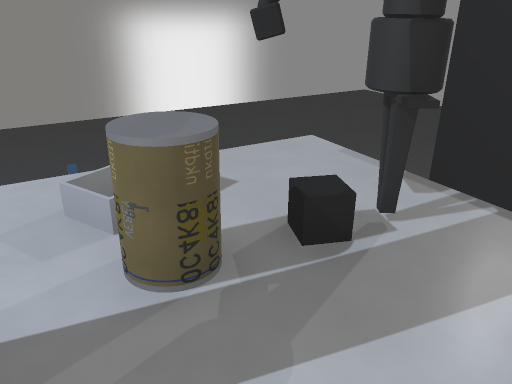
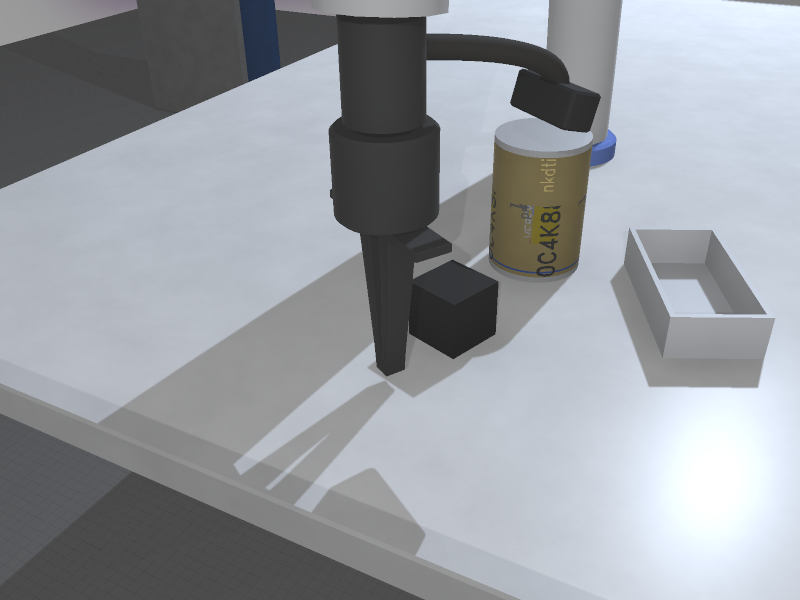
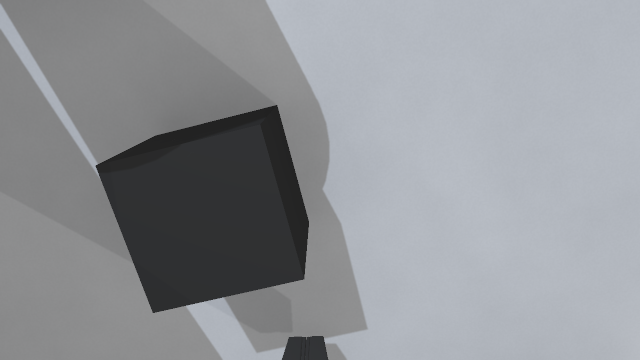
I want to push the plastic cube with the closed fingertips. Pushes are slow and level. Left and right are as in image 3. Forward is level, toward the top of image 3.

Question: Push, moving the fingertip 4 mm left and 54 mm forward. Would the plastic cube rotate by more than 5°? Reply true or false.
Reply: true

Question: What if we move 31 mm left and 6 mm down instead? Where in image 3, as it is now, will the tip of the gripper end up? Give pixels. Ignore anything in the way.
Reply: (227, 342)

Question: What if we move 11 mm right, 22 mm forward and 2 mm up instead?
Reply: (337, 302)
